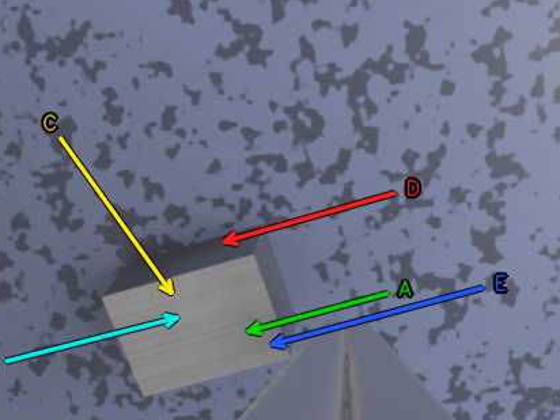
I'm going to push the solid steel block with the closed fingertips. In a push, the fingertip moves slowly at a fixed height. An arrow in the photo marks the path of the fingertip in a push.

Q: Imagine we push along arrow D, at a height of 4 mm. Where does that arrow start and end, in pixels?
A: From (393, 193) to (224, 241)

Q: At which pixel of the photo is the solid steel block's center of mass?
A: (205, 308)

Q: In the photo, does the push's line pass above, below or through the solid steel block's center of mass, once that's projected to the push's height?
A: Above it

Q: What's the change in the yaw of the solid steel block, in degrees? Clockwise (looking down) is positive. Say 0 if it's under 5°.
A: -26
